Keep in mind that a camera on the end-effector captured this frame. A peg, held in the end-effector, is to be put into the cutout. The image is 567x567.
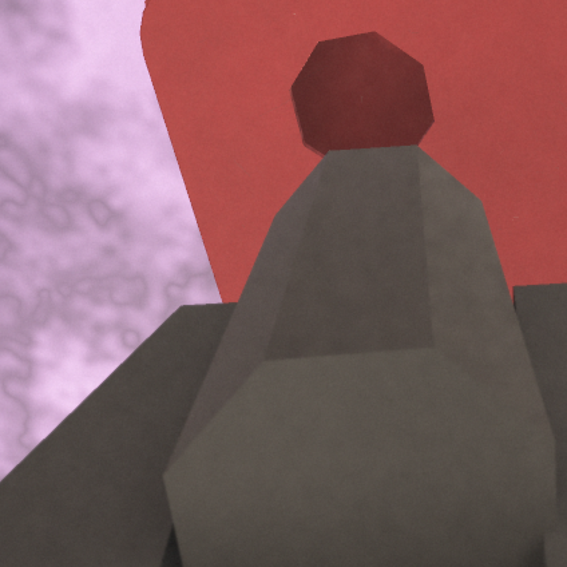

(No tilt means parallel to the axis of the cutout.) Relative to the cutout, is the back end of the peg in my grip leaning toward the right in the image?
Yes
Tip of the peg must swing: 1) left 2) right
2
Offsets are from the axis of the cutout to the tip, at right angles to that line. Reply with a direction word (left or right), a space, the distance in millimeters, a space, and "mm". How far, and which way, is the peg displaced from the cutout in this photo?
right 8.8 mm
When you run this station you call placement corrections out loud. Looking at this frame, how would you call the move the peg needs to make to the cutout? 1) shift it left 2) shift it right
1
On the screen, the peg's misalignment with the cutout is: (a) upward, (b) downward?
(b) downward
